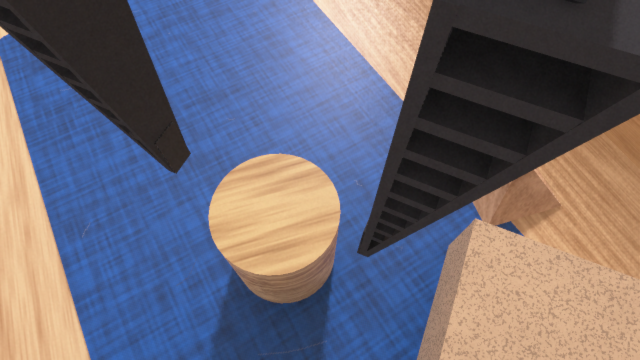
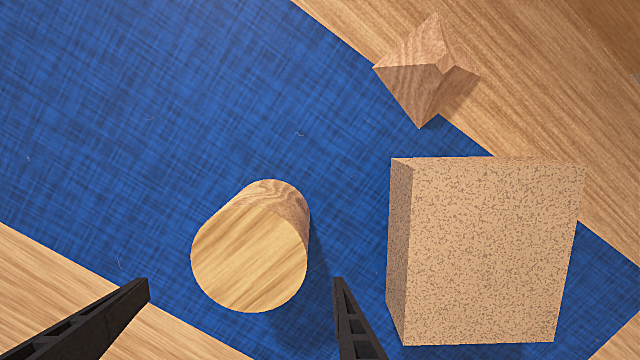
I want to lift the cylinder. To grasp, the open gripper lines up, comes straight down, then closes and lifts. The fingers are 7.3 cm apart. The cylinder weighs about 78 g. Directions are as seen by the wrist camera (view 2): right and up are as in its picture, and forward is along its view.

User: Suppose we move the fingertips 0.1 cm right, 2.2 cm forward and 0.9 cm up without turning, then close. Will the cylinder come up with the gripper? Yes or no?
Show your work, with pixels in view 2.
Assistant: Open fingertips: (181, 250) and (332, 250)
Their height above the table: 5.1 cm
Way in: clear.
The fingers overlap it by 0.8 cm from their tips.
Width at the pads: 5.2 cm
Once gripped, the pads press on it head-on.
Weight: about 78 g
Center of mass: (262, 235), 0.2 cm horizontally from the middle of where it's gripped
The pads can hold that.
Answer: Yes

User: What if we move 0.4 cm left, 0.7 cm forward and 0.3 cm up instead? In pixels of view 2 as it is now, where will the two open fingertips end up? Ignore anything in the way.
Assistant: (151, 275) and (323, 274)

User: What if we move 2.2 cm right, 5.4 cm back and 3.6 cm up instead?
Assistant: (80, 218) and (456, 218)

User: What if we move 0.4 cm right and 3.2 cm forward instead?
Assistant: (197, 262) and (337, 262)

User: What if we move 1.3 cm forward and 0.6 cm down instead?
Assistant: (168, 290) and (331, 289)
